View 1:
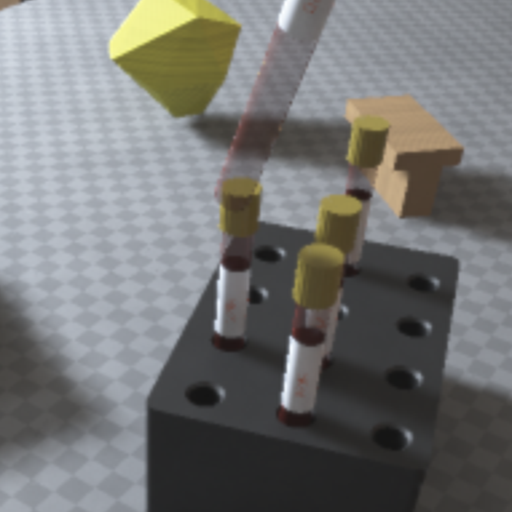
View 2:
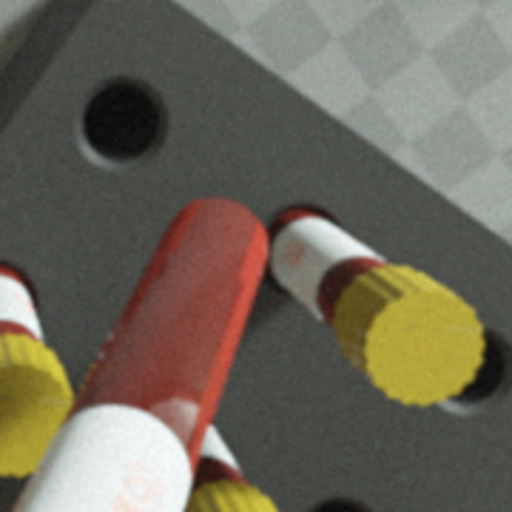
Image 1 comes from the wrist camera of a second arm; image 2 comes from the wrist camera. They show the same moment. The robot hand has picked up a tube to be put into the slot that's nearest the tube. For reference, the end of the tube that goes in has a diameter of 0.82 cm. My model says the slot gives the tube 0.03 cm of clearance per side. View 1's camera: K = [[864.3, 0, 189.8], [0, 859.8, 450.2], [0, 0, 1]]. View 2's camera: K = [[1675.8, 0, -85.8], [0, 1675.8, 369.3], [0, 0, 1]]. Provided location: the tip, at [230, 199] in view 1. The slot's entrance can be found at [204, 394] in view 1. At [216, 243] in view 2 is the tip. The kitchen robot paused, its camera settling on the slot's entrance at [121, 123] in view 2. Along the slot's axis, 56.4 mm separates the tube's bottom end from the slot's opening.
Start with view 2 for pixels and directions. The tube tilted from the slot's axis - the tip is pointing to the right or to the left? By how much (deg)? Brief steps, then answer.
Tip at [216, 243]
30 mm back along its center line: [154, 387]
If it were straight, that would be at [300, 326]
The difference has a component of 138.4 px to the left
At about 15.77 px/mm, that's 138.4 / 15.77 = 8.8 mm
Its tail end leans asin(8.8 / 30) = 17° that way, so its tip points to the right
So: Right, 17°
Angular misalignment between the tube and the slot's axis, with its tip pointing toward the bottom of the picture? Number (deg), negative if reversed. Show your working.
Tip at [216, 243]
30 mm back along its center line: [154, 387]
If it were straight, that would be at [300, 326]
The difference has a component of 67.0 px toward the bottom of the picture
At about 15.34 px/mm, that's 67.0 / 15.34 = 4.4 mm
Its tail end leans asin(4.4 / 30) = 8° that way, so its tip points toward the top of the picture
So: -8
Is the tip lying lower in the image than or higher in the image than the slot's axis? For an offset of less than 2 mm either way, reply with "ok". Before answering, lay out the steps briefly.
Tip at [216, 243], slot at [121, 123]
Gap along the axis ≈ 56.4 mm
Pushed straight in, it lands at [129, 157]
Its miss has a component of 33.7 px toward the bottom of the picture
Scale that way ≈ 8.93 px/mm
Offset = 33.7 / 8.93 = 3.8 mm
So: Lower
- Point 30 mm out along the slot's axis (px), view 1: [210, 301]
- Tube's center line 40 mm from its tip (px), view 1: [294, 41]
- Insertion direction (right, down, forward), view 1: [-0.03, 0.71, 0.70]
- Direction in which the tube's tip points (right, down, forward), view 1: [-0.26, 0.50, 0.82]
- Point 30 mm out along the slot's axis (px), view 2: [159, 156]
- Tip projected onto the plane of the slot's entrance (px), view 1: [217, 389]
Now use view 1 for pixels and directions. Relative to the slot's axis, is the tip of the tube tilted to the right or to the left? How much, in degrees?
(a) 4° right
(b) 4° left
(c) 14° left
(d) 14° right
c
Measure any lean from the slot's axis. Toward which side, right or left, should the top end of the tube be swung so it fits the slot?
left
